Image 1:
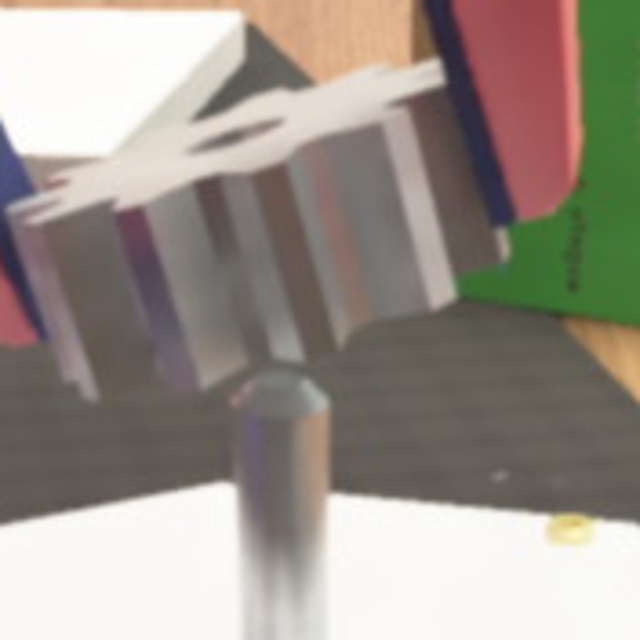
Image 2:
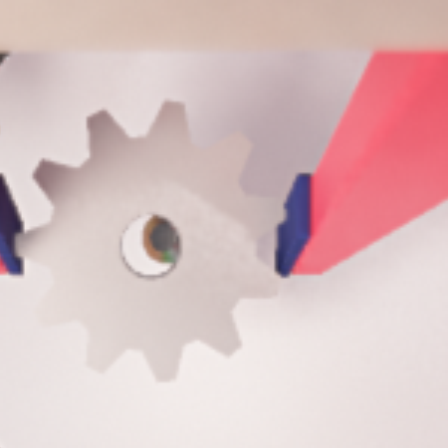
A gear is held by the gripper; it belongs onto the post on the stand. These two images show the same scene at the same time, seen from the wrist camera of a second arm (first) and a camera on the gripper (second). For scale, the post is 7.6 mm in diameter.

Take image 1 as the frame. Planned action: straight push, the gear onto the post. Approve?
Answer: No. Swing the gear's tail end 15.9 degrees to the right and 3.5 degrees toward the viewer, pivoting on its leading end. Shift the gear 1 mm to the left and 1 mm toward the viewer. Then slide it straight on.
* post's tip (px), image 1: [279, 379]
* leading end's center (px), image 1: [285, 310]
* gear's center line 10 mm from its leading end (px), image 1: [246, 178]
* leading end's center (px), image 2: [151, 245]
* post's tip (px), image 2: [162, 238]
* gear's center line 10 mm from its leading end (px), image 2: [151, 246]
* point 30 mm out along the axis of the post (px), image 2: [96, 243]
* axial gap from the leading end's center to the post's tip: 5 mm
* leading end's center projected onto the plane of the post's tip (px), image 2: [160, 244]
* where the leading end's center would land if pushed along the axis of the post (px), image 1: [286, 376]
